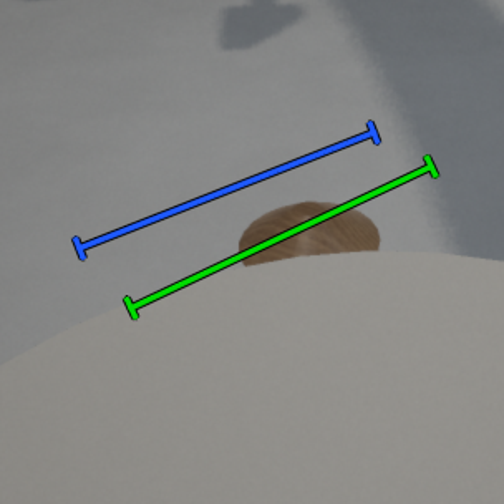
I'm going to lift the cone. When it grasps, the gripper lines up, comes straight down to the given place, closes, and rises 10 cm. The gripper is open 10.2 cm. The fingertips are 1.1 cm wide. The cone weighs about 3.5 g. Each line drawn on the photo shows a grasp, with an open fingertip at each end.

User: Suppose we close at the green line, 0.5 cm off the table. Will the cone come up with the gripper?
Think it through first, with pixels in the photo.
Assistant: Open fingertips: [131, 308] and [431, 166]
Way in: clear.
The fingers overlap it by 0.6 cm from their tips.
They meet a corner or a slope.
That's too steep for friction to hold.
Answer: No.
